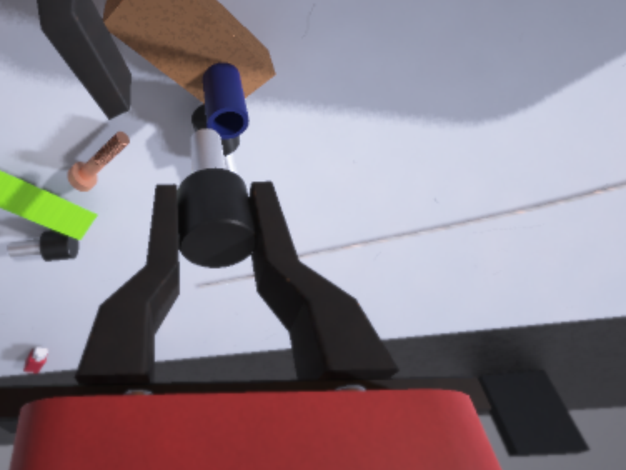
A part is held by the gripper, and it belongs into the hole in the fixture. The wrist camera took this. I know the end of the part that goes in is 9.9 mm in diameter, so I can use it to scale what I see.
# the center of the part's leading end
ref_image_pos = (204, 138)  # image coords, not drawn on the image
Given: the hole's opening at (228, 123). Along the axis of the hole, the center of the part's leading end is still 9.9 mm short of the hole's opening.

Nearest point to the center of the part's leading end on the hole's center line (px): (231, 144)
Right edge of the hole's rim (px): (243, 121)
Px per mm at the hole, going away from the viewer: 2.2
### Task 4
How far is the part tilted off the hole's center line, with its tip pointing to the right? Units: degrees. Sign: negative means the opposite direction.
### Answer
-1
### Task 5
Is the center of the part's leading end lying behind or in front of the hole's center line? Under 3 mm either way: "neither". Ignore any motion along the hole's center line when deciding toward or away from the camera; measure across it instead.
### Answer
In front
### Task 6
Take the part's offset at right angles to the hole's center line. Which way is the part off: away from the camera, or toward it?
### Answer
toward
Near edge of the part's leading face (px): (203, 129)
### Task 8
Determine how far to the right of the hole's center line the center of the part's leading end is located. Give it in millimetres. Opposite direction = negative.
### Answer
-8.2
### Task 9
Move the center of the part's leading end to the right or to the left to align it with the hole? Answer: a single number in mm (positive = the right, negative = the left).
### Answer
8.2
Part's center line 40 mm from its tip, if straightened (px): (215, 246)
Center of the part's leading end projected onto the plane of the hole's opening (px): (202, 118)
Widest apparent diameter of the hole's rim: 32 px
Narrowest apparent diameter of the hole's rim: 23 px
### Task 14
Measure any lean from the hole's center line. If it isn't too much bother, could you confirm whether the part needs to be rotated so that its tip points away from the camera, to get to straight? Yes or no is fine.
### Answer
No
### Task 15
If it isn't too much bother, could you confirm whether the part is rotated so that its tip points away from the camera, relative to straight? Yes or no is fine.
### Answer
Yes
